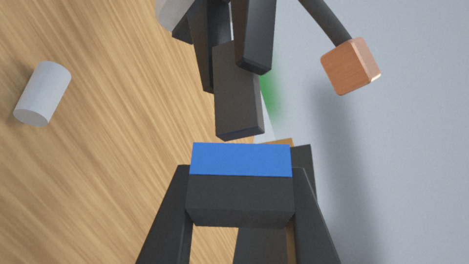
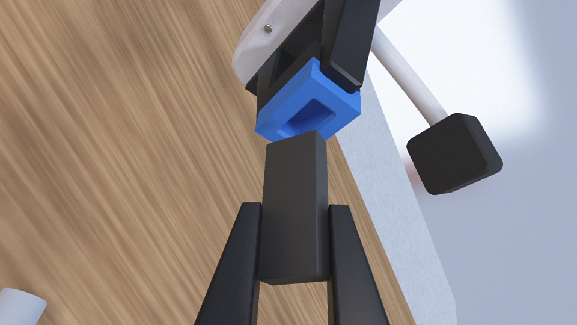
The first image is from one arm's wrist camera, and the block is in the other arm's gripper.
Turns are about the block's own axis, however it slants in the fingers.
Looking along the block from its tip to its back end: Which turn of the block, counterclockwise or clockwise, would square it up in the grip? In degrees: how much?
counterclockwise, 29 degrees
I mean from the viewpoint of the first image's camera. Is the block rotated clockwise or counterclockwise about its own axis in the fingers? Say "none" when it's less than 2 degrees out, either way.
clockwise
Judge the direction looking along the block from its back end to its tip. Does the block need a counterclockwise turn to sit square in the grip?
no
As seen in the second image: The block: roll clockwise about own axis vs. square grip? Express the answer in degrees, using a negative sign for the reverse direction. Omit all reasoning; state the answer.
-29
